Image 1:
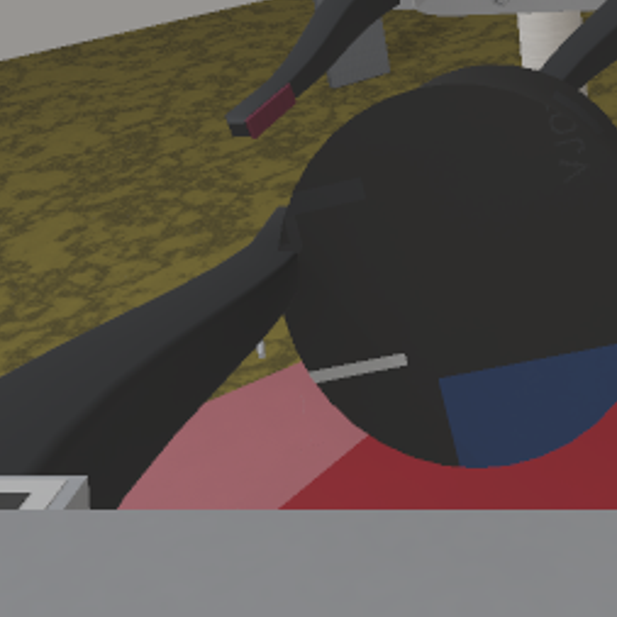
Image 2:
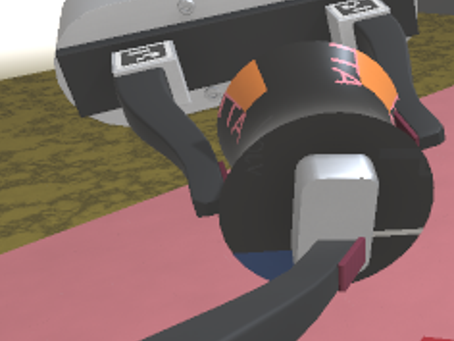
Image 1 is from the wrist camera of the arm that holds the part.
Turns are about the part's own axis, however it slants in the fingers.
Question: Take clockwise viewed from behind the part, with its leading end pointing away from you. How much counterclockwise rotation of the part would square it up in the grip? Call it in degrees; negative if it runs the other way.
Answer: -14.1
